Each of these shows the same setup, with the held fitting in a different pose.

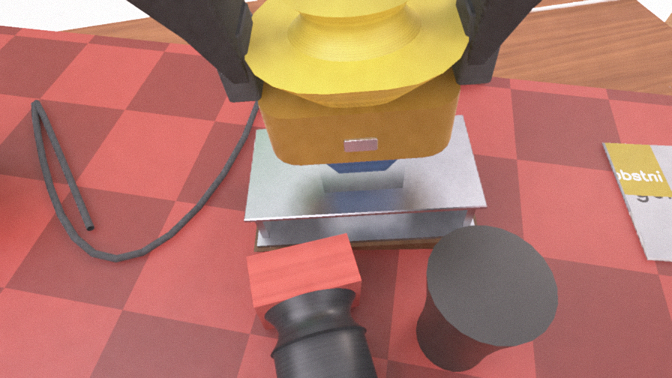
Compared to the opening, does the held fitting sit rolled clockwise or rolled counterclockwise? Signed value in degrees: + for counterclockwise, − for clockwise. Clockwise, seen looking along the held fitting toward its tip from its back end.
0
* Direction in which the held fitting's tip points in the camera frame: [0.09, 0.58, 0.81]

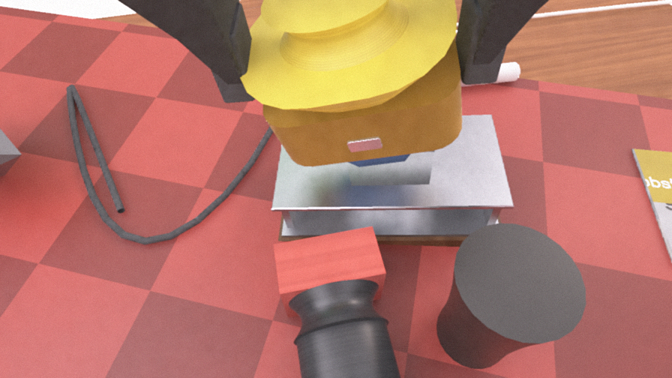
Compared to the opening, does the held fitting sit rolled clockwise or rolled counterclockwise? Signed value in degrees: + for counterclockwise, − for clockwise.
0
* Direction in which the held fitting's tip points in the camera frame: [0.27, 0.50, 0.82]

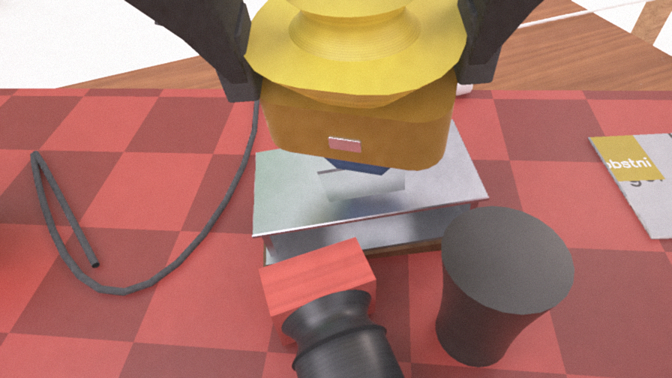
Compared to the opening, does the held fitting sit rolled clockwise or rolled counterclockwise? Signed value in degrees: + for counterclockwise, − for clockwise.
-22
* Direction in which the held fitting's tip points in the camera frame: [0.09, 0.58, 0.81]
